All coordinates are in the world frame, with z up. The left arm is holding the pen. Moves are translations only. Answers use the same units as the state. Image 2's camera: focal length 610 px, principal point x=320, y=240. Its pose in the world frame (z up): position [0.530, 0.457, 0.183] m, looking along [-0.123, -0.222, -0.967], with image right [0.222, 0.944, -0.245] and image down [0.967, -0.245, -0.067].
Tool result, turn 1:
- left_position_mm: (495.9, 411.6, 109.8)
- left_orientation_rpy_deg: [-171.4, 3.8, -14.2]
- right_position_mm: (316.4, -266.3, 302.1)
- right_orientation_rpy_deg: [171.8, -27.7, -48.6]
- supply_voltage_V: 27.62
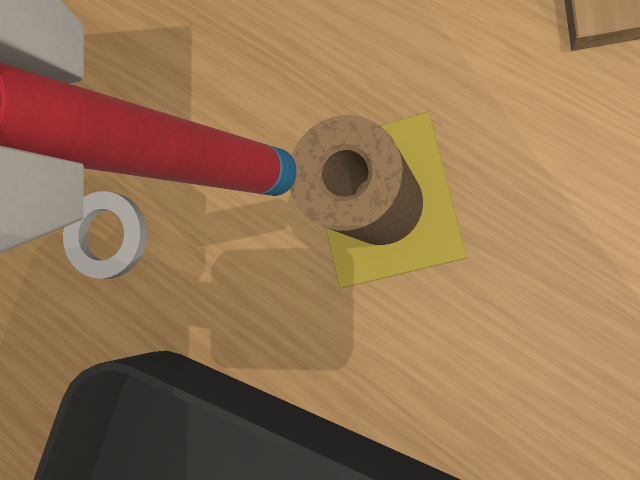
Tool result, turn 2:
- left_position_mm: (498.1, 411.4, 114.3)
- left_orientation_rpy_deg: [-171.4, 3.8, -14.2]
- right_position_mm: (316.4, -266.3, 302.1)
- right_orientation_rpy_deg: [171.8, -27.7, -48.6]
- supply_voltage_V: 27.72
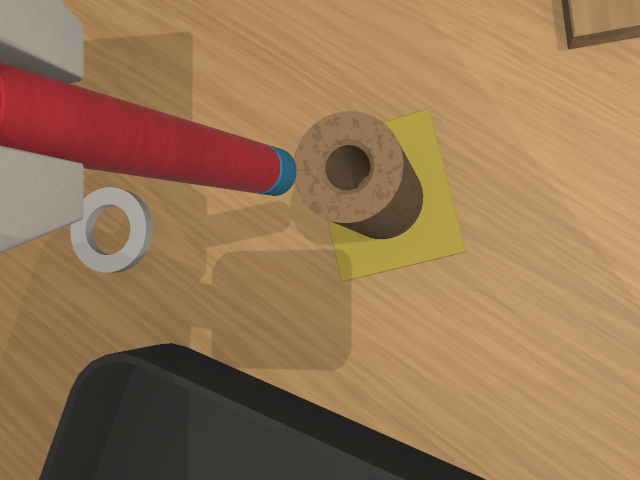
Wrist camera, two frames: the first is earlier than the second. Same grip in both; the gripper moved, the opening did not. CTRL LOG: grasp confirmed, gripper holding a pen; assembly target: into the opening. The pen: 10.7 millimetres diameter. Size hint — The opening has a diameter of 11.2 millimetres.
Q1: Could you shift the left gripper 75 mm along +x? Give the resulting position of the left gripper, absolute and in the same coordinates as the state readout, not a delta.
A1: (573.1, 411.4, 114.3)

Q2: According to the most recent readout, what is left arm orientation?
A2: [-171.4, 3.8, -14.2]
